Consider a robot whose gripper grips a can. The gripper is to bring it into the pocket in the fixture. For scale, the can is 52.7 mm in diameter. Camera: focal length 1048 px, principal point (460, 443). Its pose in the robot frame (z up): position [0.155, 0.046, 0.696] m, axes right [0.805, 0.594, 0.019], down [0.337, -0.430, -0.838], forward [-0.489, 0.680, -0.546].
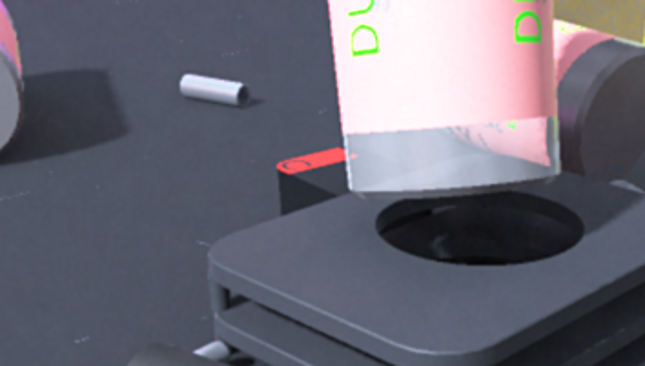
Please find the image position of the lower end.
(455, 187)

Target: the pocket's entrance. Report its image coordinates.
(479, 223)

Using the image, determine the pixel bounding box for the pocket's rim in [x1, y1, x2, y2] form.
[375, 188, 584, 265]

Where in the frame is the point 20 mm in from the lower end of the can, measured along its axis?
(448, 104)

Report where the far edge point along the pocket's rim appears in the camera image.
(479, 188)

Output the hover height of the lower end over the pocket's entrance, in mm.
12

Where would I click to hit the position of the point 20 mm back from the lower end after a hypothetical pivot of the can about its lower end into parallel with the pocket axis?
(456, 107)

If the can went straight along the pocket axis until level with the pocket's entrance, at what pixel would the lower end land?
(454, 232)

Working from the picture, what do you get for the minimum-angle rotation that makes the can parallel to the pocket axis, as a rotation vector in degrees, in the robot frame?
[9, 13, 0]

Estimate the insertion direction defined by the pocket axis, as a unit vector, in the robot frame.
[0.00, 0.00, -1.00]

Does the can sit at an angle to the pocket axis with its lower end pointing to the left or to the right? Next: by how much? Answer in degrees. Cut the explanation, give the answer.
6 degrees right

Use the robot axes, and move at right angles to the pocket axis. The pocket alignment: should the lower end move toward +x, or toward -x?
+x

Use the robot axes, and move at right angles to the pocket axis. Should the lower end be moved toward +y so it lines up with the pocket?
yes

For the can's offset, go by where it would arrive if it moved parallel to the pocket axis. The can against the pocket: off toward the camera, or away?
toward the camera

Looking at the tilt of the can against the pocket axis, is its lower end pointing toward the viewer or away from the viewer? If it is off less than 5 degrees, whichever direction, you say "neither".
toward

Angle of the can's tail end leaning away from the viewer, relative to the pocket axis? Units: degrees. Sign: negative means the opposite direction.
15

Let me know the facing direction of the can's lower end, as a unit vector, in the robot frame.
[0.23, -0.15, -0.96]
